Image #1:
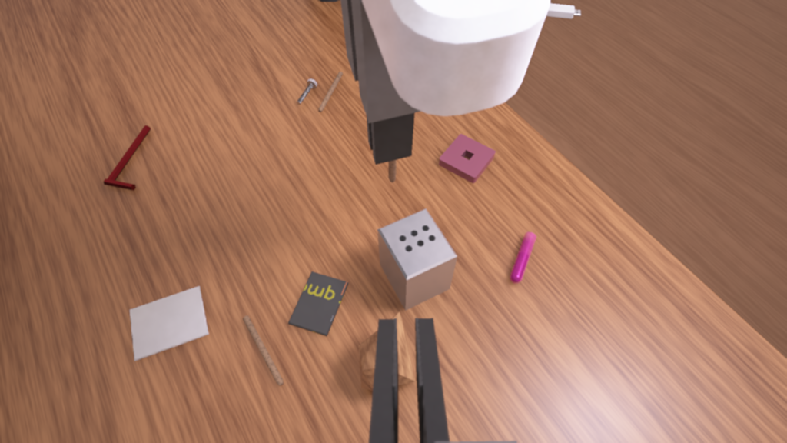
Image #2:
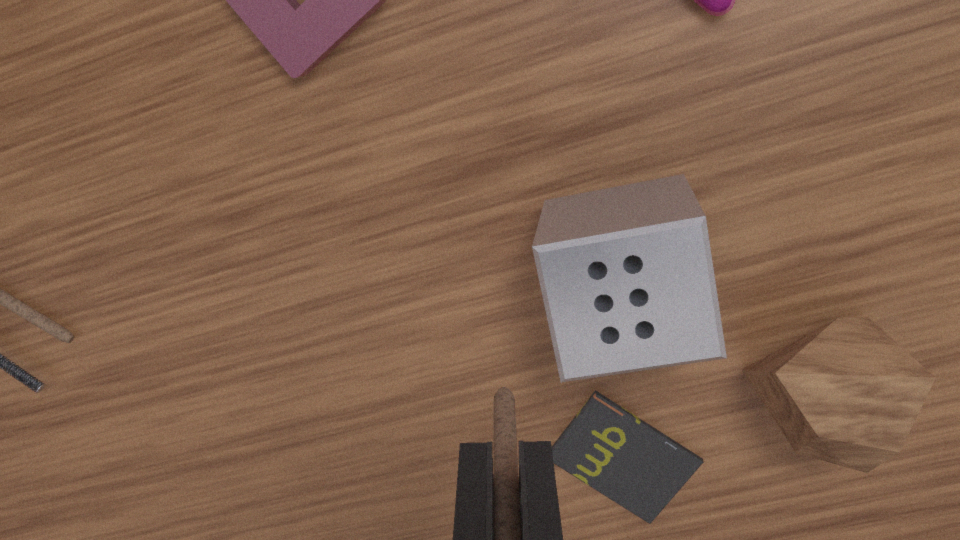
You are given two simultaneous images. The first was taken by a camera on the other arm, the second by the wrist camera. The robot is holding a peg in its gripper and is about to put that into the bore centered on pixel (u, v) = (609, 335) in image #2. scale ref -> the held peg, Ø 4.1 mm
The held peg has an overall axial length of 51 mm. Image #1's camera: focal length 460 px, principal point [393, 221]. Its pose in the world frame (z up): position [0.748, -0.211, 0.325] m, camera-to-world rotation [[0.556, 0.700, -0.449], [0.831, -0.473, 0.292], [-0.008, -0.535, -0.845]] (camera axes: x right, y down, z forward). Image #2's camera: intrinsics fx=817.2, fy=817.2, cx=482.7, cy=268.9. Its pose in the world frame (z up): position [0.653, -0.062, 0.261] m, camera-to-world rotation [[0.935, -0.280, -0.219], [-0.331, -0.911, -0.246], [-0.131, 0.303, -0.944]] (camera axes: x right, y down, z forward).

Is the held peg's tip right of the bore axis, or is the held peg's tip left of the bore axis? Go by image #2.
Left
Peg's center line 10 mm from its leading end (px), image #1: [392, 171]
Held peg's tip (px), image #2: [504, 393]
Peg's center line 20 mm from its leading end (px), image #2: [505, 447]
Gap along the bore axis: 30.6 mm
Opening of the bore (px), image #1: [402, 238]
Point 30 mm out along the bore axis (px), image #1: [403, 210]

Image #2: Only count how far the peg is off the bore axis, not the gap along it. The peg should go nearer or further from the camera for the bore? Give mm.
Nearer, 2.1 mm.

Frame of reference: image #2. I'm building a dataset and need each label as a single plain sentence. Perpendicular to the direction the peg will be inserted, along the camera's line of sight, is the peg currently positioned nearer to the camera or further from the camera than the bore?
It is positioned further from the camera.
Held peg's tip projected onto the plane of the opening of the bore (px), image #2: [518, 333]

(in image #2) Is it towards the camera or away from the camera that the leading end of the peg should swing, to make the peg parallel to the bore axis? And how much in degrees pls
1° away
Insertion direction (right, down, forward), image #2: [0.13, -0.30, 0.94]
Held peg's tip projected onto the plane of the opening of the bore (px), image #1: [392, 210]
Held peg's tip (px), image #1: [392, 180]

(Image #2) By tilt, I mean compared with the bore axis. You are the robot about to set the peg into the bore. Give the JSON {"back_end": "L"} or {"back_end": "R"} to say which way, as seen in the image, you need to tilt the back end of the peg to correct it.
{"back_end": "L"}

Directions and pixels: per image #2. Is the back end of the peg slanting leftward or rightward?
It slants rightward.
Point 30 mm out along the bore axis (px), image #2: [612, 394]
